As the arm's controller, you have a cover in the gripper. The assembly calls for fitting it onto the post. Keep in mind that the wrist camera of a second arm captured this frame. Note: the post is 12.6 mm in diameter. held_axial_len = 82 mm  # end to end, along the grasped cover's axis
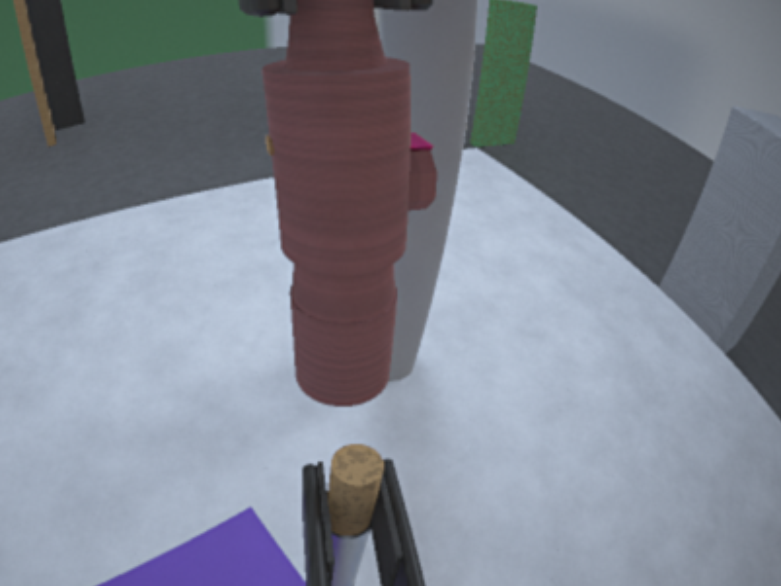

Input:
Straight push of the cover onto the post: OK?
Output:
Not yet. Tilt the cover's back end 2° right and 3° away from the camera, pivoting on its leading end. Shift the cover 6.0 mm right and 5.1 mm toward the camera. Then push it straight on.
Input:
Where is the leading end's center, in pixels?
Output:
[342, 372]
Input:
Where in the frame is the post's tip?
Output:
[357, 463]
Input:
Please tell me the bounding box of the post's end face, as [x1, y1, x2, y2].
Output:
[331, 443, 383, 485]
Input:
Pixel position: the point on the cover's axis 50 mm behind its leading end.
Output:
[340, 135]
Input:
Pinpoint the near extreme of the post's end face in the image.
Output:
[354, 485]
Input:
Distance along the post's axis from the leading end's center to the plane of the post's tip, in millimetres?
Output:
23.3 mm
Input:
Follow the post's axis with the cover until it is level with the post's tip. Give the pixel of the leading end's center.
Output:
[335, 444]
